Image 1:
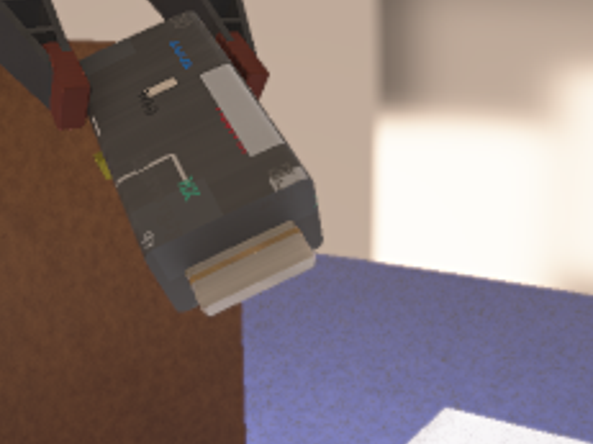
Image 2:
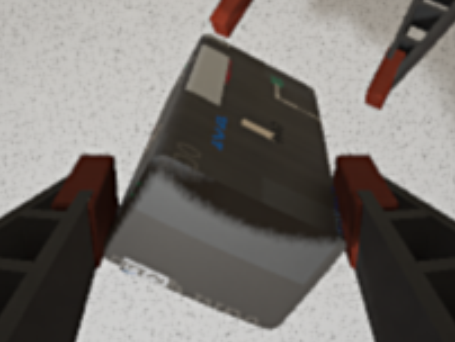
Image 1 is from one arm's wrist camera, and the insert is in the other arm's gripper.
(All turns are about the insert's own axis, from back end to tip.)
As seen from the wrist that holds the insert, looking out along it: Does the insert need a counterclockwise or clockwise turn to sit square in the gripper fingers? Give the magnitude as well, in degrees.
28° counterclockwise

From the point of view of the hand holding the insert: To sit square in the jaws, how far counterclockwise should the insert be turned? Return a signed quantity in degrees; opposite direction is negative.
28

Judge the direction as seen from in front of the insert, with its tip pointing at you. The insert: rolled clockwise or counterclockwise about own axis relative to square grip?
Counterclockwise

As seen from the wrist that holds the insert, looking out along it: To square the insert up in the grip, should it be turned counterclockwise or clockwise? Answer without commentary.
Counterclockwise

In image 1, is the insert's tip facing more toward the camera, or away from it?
Toward

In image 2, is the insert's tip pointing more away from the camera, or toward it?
Away
